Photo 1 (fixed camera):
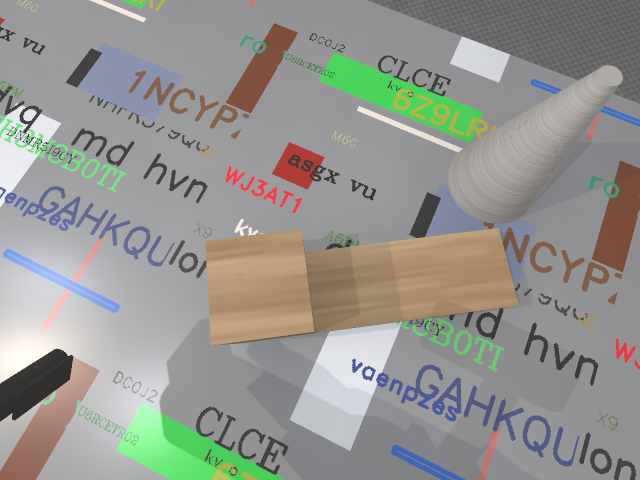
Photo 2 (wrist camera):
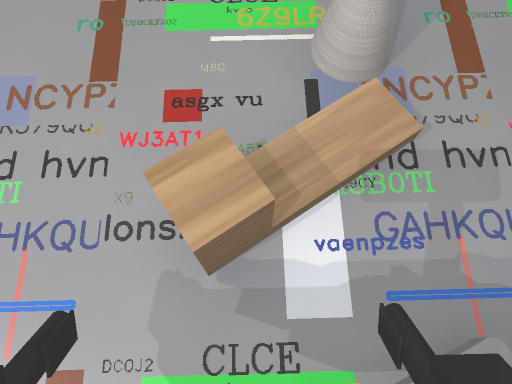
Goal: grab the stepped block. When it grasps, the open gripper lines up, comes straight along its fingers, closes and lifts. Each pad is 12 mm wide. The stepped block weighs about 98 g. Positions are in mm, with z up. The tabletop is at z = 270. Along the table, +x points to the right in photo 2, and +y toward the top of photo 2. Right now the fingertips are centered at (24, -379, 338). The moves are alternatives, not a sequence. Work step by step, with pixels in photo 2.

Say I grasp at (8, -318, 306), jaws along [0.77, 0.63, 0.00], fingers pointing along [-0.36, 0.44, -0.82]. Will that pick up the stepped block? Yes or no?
Open fingertips: (107, 262) and (286, 130)
Their height above the table: 36 mm
Way in: clear.
The fingers overlap it by 32 mm from their tips.
Width at the pads: 41 mm
Once gripped, the pads press on it about 5° from head-on.
Weight: about 98 g
Center of mass: (262, 184)
The pads can hold that.
Answer: Yes

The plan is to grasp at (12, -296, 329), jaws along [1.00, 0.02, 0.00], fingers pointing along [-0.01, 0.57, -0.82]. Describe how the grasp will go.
Open fingertips: (87, 130) and (327, 125)
Their height above the table: 59 mm
Way in: clear.
The fingers overlap it by 4 mm from their tips.
They meet a corner or a slope.
That's too steep for friction to hold.
Answer: It slips out as the fingers close.

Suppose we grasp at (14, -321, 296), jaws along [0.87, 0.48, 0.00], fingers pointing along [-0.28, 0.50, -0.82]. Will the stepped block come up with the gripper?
Open fingertips: (116, 256) and (307, 158)
Their height above the table: 26 mm
Way in: clear.
The fingers overlap it by 40 mm from their tips.
Width at the pads: 41 mm
Once gripped, the pads press on it about 5° from head-on.
Weight: about 98 g
Center of mass: (262, 184)
The pads can hold that.
Answer: Yes

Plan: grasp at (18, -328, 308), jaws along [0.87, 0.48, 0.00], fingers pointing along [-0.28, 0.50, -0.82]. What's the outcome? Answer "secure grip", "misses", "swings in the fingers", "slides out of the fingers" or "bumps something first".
Open fingertips: (114, 264) and (318, 159)
Their height above the table: 38 mm
Way in: clear.
The fingers overlap it by 27 mm from their tips.
Width at the pads: 41 mm
Once gripped, the pads press on it head-on.
Weight: about 98 g
Center of mass: (262, 184)
The pads can hold that.
Answer: secure grip

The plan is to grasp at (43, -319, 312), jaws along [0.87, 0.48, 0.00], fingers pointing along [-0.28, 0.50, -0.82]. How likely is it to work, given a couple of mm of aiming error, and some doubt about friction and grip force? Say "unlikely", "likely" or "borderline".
Open fingertips: (171, 243) and (370, 139)
Their height above the table: 42 mm
Way in: clear.
The fingers overlap it by 21 mm from their tips.
Width at the pads: 41 mm
Once gripped, the pads press on it head-on.
Weight: about 98 g
Center of mass: (262, 184)
The pads can hold that.
Answer: likely

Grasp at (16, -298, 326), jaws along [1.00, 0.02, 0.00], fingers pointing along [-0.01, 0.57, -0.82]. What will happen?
Open fingertips: (97, 136) and (333, 132)
Their height above the table: 56 mm
Way in: clear.
The fingers overlap it by 7 mm from their tips.
They meet a corner or a slope.
That's too steep for friction to hold.
Answer: It slips out as the fingers close.

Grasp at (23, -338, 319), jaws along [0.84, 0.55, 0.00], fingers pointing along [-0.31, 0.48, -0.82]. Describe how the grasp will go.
Open fingertips: (118, 294) and (328, 164)
Their height above the table: 49 mm
Way in: clear.
The fingers overlap it by 11 mm from their tips.
Width at the pads: 39 mm
Once gripped, the pads press on it head-on.
Weight: about 98 g
Center of mass: (262, 184)
The pads can hold that.
Answer: It's held firmly, and lifts cleanly.

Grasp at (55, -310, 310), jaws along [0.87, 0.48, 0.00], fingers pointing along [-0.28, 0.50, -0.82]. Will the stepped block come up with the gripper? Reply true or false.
Open fingertips: (200, 225) and (391, 126)
Their height above the table: 40 mm
Way in: a finger hits the stepped block at (192, 251).
Answer: false
